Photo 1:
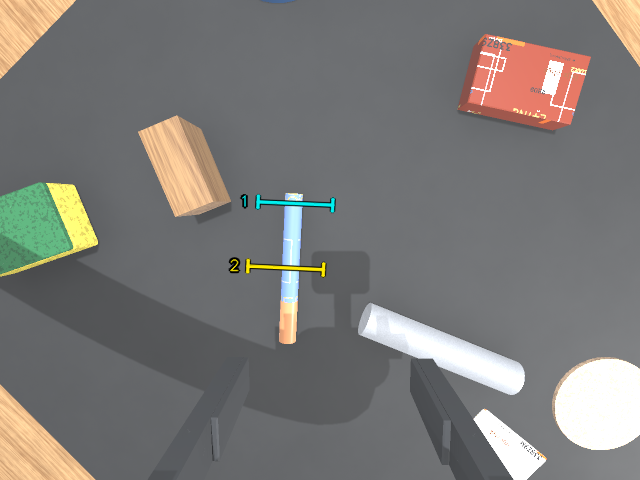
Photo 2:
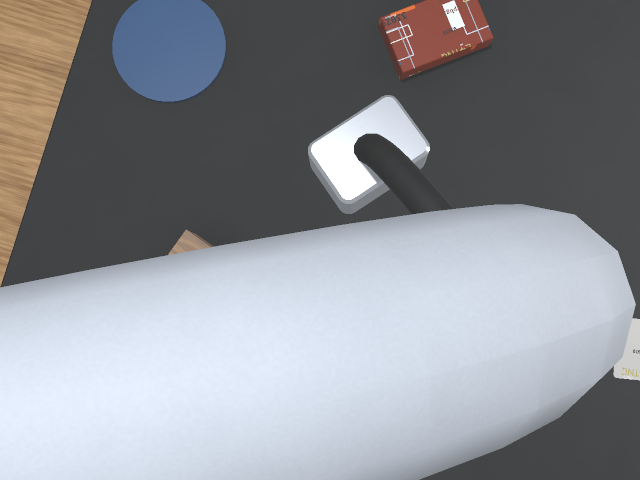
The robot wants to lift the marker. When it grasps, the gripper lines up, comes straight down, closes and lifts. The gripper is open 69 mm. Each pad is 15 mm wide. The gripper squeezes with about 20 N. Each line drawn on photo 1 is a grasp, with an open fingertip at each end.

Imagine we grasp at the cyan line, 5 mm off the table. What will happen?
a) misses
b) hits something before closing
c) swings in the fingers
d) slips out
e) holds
e
